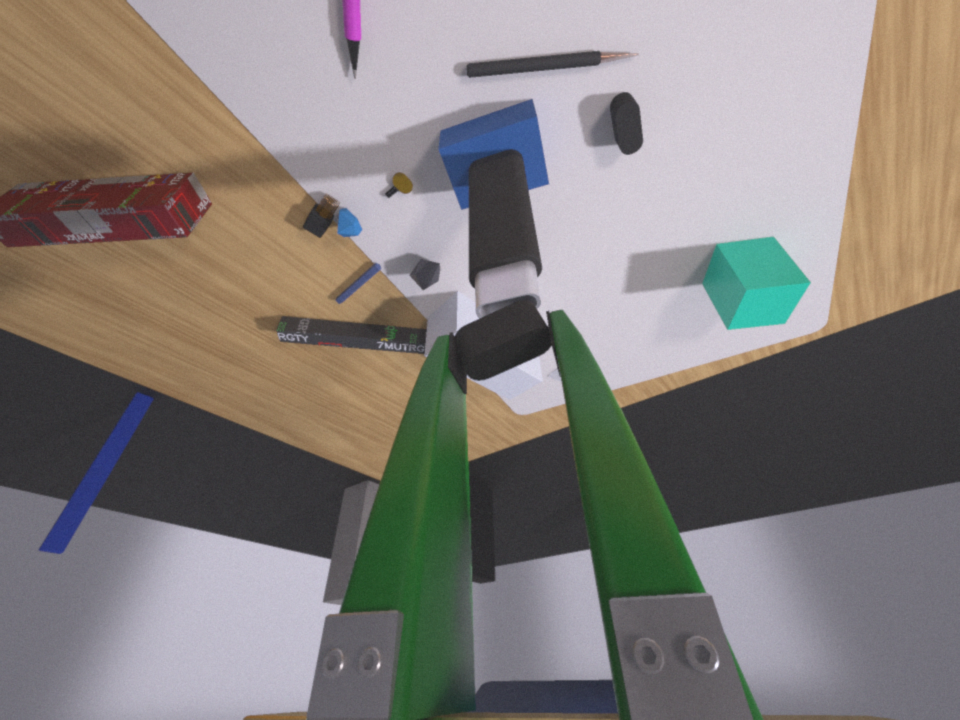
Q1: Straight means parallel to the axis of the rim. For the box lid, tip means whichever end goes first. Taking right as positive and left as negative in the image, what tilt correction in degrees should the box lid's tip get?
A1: 16.3°
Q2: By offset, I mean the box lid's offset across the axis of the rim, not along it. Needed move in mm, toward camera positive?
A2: -15.4 mm
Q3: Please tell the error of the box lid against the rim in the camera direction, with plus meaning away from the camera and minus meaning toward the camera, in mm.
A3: -15.4 mm
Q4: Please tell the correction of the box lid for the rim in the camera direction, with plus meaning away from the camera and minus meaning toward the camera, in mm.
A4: +15.4 mm
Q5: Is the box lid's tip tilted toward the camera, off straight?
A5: No.
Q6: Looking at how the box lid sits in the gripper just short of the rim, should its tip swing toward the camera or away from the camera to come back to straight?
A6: Its tip should swing 2.9° toward the camera.
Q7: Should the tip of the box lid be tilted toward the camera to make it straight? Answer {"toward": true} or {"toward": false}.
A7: {"toward": true}
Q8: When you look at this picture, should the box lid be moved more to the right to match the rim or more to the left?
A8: right
